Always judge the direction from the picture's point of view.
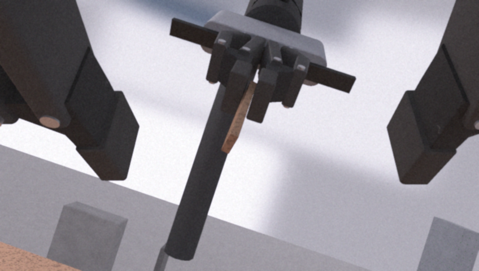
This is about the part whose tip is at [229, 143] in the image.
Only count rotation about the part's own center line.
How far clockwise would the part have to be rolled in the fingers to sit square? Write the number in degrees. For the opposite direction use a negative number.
-10.9
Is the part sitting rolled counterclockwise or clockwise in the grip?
clockwise
